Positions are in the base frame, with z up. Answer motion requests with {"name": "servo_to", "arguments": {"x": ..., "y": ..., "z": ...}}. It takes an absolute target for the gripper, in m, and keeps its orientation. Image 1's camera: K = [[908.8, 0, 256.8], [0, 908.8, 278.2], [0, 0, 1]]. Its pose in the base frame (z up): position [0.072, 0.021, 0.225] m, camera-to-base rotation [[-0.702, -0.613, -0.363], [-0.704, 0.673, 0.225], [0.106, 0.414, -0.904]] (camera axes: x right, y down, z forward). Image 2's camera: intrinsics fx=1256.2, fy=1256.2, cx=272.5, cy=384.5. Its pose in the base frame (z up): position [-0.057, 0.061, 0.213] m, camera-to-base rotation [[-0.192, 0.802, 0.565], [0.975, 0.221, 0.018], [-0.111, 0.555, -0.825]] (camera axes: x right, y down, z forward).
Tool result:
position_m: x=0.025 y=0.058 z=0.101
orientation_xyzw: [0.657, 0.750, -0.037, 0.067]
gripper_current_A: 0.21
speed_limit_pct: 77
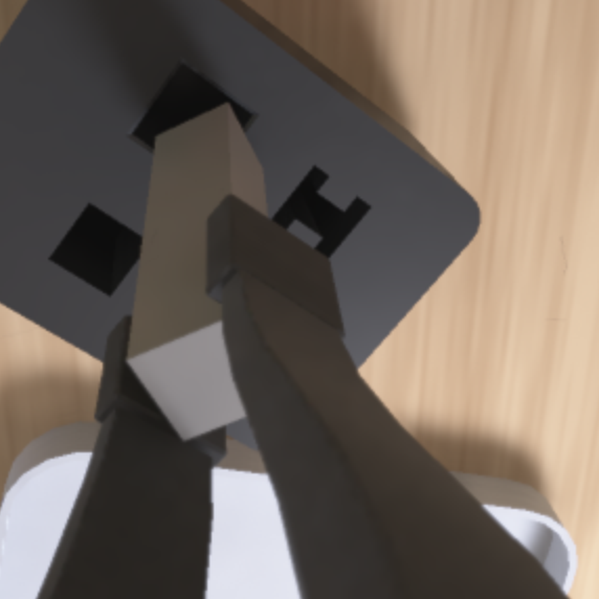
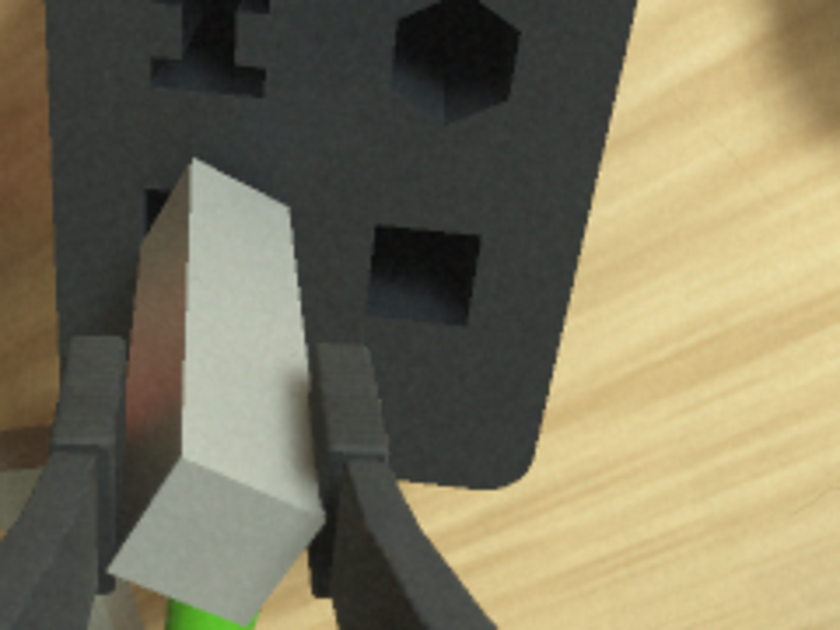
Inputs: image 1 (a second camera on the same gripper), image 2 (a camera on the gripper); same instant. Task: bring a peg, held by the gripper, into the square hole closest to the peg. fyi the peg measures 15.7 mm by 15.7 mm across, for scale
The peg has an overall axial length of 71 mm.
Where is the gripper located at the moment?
x=0.025 y=0.058 z=0.101

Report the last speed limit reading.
77%

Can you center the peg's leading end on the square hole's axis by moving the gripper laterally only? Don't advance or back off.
{"name": "servo_to", "arguments": {"x": 0.031, "y": 0.057, "z": 0.101}}
